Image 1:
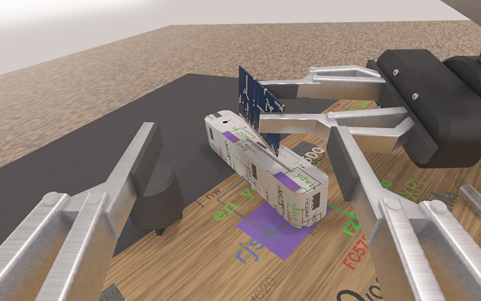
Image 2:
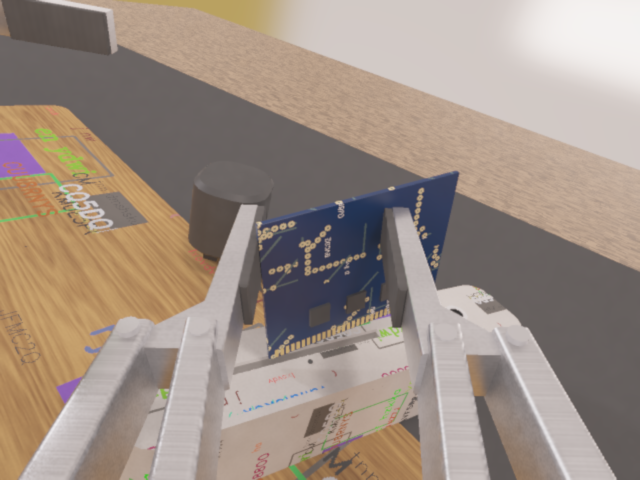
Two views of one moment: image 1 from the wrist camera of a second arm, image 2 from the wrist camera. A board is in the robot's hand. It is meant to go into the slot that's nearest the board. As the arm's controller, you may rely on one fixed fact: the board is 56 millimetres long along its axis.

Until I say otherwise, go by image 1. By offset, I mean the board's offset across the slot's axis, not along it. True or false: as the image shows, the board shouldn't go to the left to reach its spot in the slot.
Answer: True

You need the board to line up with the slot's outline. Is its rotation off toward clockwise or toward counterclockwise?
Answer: It's off toward clockwise.

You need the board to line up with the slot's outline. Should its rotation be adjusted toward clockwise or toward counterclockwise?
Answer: It should be adjusted toward counterclockwise.

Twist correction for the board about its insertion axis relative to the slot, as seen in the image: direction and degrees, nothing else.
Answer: counterclockwise 3°

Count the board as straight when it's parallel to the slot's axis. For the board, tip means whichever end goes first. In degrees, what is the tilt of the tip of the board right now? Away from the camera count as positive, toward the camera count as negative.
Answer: +13°

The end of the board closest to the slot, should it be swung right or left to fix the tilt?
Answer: It should be swung right.

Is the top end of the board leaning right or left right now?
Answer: Right

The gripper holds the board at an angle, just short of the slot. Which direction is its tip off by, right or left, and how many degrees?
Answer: Left, 6 degrees

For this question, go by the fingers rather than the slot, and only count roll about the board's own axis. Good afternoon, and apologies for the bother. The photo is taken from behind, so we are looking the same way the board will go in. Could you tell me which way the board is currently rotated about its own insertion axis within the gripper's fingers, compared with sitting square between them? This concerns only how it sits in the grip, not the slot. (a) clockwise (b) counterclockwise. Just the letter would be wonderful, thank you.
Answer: b

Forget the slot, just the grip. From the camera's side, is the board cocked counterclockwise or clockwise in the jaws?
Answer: counterclockwise

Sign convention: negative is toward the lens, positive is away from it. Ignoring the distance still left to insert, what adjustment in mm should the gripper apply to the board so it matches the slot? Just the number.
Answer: -16.7

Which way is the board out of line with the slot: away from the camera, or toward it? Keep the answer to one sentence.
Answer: It is out of line away from the camera.
